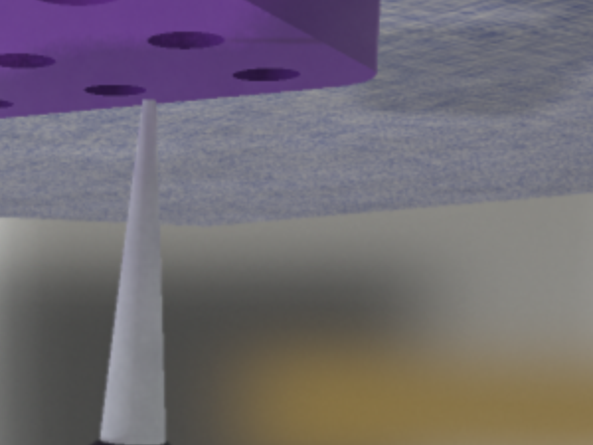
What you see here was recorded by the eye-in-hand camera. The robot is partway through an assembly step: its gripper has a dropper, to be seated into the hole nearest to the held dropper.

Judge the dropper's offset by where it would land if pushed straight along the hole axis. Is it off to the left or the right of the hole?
left
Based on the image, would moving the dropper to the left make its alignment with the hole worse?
Yes
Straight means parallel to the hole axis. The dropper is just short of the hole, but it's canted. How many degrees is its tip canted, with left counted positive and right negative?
-2.4°
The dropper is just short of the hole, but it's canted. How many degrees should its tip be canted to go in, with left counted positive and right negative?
+2.4°
